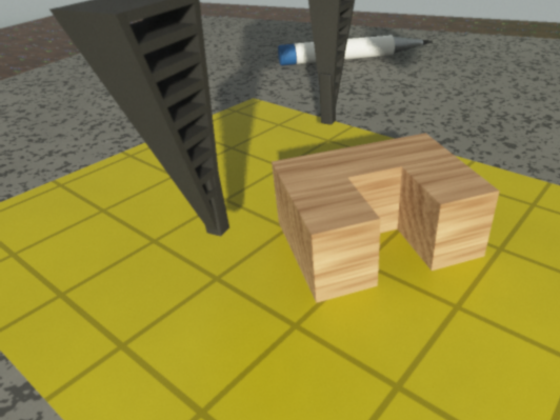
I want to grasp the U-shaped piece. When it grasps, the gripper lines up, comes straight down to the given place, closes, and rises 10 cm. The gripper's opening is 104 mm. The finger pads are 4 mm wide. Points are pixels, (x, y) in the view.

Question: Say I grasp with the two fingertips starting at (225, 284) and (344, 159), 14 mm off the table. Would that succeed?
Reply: No.
